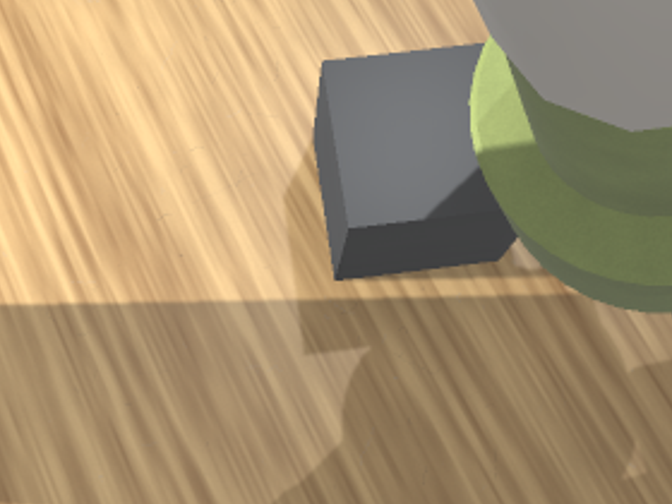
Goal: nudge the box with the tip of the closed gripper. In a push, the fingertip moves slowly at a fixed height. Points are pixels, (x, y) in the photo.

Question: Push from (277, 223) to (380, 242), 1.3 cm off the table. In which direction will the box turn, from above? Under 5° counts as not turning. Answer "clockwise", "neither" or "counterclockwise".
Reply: counterclockwise
